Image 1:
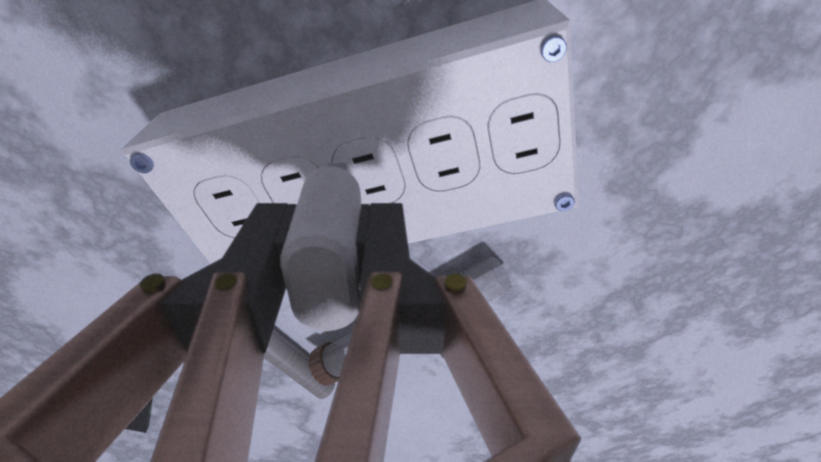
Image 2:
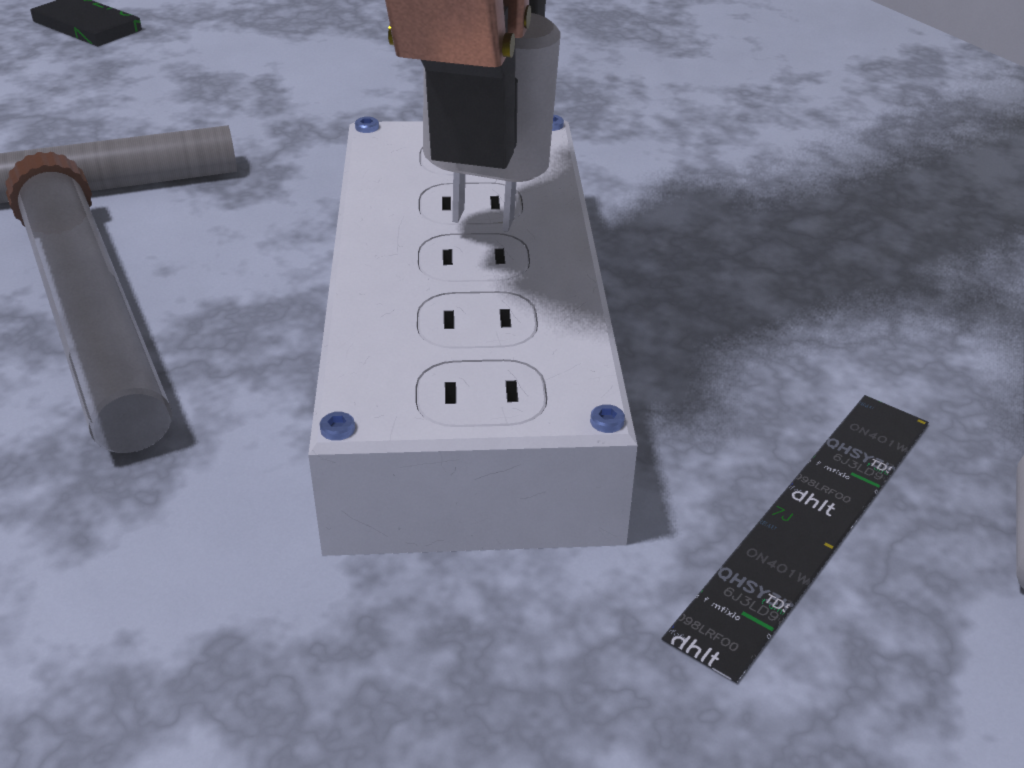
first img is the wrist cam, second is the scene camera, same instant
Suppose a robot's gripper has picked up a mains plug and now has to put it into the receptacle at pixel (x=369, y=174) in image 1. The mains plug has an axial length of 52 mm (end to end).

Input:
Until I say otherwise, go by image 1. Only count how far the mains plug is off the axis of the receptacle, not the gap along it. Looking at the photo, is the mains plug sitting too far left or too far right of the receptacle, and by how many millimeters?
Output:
Too far left, 9.2 mm

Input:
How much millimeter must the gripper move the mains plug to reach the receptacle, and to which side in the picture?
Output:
9.2 mm to the right

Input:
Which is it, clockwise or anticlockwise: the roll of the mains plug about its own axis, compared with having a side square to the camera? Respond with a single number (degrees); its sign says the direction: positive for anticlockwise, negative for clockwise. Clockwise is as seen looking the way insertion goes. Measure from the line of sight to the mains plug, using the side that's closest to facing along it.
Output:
+14

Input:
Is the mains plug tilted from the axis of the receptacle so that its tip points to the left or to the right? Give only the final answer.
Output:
Left

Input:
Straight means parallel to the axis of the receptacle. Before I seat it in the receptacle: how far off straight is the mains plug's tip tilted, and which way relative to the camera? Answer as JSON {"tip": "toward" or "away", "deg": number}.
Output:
{"tip": "away", "deg": 4}

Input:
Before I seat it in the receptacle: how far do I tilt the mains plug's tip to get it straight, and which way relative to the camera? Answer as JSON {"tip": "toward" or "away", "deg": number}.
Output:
{"tip": "toward", "deg": 4}

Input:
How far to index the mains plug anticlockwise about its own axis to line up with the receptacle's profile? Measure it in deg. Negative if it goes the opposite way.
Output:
+16

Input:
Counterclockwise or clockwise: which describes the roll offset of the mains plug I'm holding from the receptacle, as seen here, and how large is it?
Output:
Clockwise, 16°.
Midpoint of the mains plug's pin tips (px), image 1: (339, 181)
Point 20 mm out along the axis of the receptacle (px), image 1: (364, 209)
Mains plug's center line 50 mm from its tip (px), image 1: (321, 285)
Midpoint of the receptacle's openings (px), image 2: (473, 256)
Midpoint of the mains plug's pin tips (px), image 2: (483, 221)
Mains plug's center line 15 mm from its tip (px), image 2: (485, 168)
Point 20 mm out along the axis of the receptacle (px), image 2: (473, 183)
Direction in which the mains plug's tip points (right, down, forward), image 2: [-0.06, 0.74, 0.67]
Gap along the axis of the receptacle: 4.6 mm
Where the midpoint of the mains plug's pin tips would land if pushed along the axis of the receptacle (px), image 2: (483, 236)
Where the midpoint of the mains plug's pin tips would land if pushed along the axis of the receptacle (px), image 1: (341, 174)

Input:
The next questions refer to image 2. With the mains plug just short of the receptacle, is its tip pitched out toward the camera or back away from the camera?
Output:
Back away from the camera

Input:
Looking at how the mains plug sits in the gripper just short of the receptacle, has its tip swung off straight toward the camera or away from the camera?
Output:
Its tip has swung 3° away from the camera.
